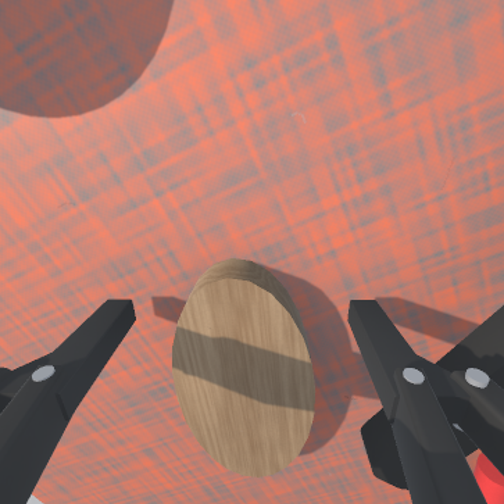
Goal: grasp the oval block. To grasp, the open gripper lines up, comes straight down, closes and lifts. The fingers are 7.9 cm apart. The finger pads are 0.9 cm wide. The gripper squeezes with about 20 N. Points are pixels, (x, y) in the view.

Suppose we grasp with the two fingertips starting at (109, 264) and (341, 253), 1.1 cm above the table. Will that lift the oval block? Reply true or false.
false
